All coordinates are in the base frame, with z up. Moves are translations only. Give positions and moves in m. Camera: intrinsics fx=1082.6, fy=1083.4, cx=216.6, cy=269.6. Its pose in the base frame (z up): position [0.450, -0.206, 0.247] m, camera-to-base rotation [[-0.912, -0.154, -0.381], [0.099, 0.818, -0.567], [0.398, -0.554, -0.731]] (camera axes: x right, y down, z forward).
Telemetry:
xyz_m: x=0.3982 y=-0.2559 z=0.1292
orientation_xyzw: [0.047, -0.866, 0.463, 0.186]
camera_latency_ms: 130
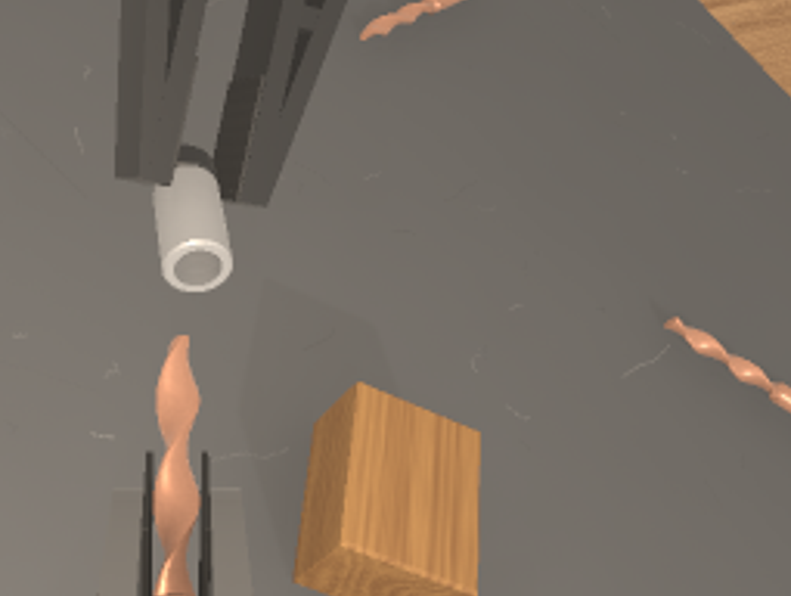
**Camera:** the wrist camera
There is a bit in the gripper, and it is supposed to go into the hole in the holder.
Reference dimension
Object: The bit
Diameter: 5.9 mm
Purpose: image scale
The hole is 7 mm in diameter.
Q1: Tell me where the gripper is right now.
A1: x=0.3982 y=-0.2559 z=0.1292
